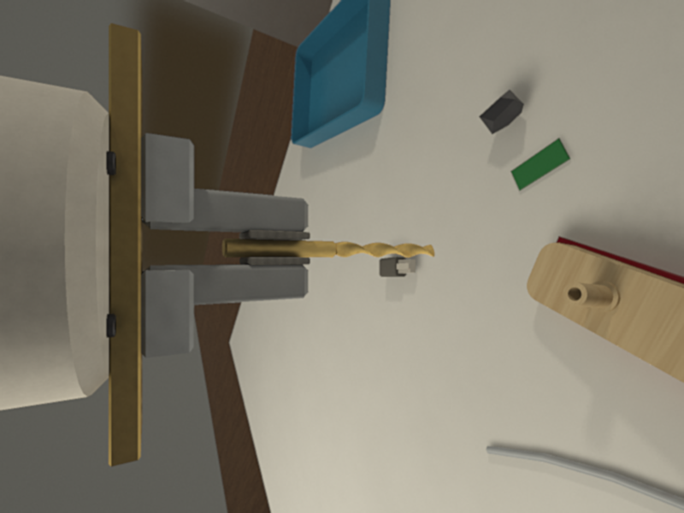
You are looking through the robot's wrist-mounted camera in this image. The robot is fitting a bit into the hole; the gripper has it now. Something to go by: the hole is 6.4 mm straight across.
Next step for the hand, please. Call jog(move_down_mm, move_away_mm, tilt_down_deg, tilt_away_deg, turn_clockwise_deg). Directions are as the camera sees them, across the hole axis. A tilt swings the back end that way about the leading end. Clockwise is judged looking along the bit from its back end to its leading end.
jog(11.1, -5.0, -6, 4, 0)
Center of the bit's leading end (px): [431, 250]
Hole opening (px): [574, 294]
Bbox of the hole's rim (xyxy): [567, 287, 581, 300]
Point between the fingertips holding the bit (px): [302, 248]
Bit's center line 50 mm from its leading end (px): [312, 249]
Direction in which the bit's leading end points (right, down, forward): [0.88, 0.00, 0.48]
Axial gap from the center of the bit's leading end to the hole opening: 80.9 mm
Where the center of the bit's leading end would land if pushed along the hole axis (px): [566, 269]
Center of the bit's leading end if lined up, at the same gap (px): [436, 280]
